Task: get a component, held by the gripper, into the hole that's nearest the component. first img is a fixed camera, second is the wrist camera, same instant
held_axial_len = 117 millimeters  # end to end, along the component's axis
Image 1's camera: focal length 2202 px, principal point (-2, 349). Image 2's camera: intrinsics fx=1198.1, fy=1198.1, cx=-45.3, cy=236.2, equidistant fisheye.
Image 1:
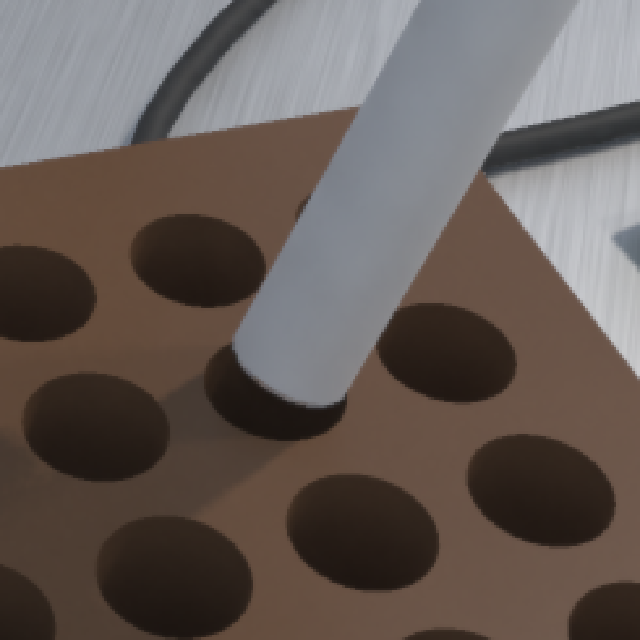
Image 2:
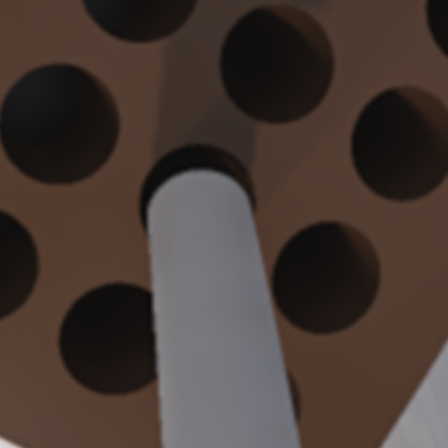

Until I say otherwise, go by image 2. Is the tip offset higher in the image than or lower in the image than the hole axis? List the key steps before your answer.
Tip at (198, 213), hole at (197, 203)
Gap along the axis ≈ 2.6 mm
Pushed straight in, it lands at (195, 210)
Its miss has a component of 6.9 px down in the image
Scale that way ≈ 6.46 px/mm
Offset = 6.9 / 6.46 = 1.1 mm
Answer: Lower

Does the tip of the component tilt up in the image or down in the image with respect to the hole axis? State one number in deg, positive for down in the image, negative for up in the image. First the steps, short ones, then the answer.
Tip at (198, 213)
50 mm back along its center line: (228, 428)
If it were straight, that would be at (287, 292)
The difference has a component of 143.5 px down in the image
At about 8.47 px/mm, that's 143.5 / 8.47 = 16.9 mm
Its back end leans asin(16.9 / 50) = 20° that way, so its tip points up in the image
Answer: -20

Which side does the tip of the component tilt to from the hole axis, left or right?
Right
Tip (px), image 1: (286, 370)
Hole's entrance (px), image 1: (275, 387)
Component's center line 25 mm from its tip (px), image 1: (378, 209)
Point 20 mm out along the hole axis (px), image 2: (226, 227)
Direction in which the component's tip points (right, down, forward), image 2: [0.10, -0.51, 0.85]
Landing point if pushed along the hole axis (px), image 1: (282, 385)

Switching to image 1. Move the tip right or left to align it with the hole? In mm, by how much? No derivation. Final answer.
0.8 mm left

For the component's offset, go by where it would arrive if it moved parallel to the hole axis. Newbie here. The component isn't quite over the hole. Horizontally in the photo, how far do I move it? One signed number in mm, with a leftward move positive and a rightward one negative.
+0.8 mm

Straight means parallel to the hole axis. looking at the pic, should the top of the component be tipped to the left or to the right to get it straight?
left
